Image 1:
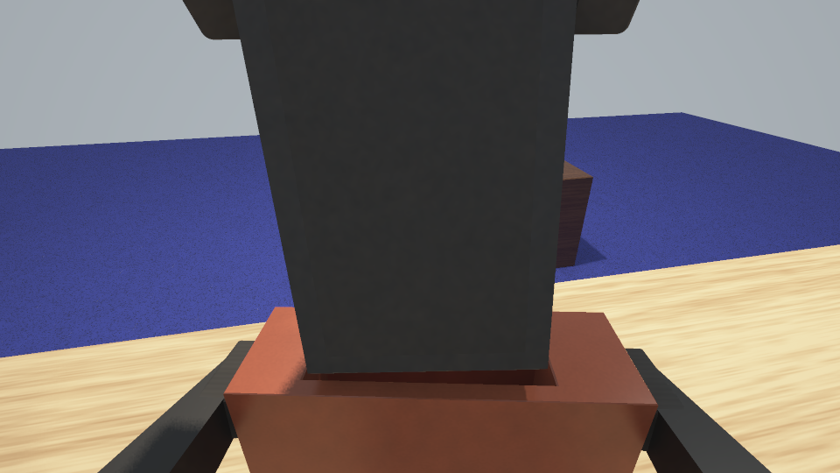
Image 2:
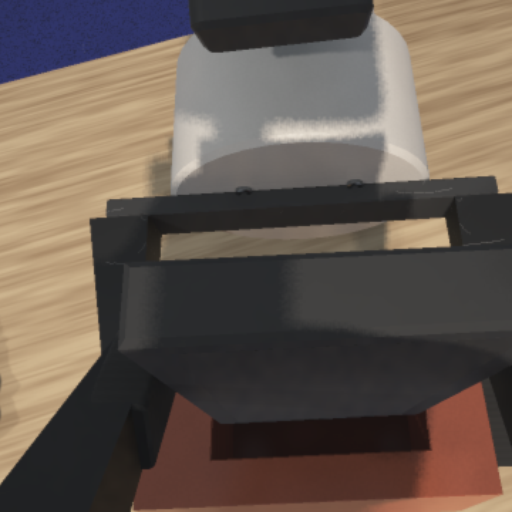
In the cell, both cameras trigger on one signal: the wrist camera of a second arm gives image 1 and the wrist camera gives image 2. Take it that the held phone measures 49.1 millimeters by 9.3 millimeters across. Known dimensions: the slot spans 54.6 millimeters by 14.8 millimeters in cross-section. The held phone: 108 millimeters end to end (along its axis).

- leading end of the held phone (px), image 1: [426, 359]
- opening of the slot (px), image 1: [428, 356]
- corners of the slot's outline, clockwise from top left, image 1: [320, 332], [540, 336], [556, 384], [302, 378]
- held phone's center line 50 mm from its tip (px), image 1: [411, 119]
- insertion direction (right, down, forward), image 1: [0.01, 0.89, 0.46]
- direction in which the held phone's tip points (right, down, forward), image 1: [0.06, 0.93, 0.37]
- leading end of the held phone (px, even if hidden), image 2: [318, 399]
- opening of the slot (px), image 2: [318, 422]
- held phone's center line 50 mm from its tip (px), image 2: [326, 370]
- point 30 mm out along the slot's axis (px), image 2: [315, 397]
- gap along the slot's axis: 3.7 mm
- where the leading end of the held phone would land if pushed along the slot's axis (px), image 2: [318, 402]
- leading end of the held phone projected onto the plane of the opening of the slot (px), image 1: [426, 372]
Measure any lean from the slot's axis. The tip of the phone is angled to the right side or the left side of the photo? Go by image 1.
It is angled to the right side.
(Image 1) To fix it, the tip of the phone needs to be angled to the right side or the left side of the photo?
It needs to be angled to the left side.
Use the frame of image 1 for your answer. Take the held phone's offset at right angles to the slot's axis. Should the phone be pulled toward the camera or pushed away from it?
pushed
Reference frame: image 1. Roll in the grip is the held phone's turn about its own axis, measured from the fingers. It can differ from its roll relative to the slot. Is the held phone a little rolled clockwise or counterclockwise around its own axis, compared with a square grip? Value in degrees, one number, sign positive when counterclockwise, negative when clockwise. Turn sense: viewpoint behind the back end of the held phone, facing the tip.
4
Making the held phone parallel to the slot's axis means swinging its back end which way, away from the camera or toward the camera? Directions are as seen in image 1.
toward
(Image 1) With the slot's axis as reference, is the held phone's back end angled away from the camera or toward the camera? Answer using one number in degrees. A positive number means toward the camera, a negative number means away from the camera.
-6
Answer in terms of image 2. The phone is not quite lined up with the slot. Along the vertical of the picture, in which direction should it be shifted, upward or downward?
Downward
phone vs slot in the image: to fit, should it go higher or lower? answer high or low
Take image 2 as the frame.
low
